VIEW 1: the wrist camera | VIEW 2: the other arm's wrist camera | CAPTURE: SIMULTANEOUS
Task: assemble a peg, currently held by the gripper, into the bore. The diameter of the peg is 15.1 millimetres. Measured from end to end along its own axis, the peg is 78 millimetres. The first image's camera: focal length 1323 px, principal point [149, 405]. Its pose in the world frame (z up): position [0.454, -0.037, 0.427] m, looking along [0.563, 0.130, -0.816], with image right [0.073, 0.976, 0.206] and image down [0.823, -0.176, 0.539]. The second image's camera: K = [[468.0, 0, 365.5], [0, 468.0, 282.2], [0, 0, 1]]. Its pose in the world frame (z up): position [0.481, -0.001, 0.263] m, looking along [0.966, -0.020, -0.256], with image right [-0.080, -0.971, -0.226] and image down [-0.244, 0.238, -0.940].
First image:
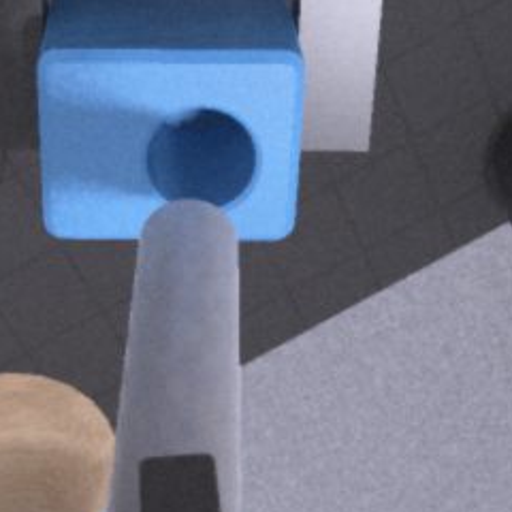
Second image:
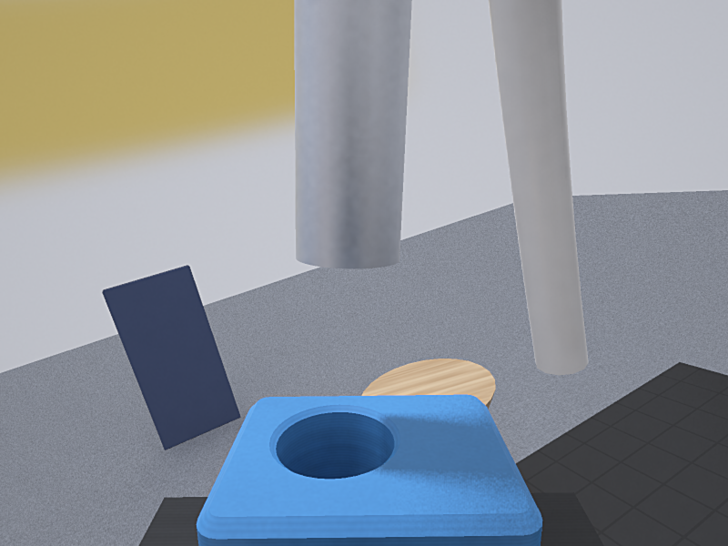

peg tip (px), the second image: [347, 258]
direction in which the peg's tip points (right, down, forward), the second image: [-0.03, 0.97, 0.24]
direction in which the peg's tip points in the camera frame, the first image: [0.05, -0.57, 0.82]
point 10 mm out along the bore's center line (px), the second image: [333, 379]
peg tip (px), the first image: [188, 244]
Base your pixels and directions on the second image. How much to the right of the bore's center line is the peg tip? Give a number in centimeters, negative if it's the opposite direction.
0.26
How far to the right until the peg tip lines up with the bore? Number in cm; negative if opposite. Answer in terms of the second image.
-0.26
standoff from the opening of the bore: 2.92 cm
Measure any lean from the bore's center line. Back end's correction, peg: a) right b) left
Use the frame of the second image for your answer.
b
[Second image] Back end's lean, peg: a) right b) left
a
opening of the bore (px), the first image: [201, 163]
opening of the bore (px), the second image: [335, 436]
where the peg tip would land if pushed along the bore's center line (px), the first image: [185, 164]
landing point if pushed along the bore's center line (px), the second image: [351, 435]
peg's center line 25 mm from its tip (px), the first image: [183, 330]
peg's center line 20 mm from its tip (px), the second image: [351, 113]
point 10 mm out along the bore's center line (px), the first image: [202, 188]
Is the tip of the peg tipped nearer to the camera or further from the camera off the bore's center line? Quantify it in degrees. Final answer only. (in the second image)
0 degrees
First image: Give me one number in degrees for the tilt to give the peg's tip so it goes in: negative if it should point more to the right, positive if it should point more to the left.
+2°
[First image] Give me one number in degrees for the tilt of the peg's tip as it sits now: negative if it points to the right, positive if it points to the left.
-2°
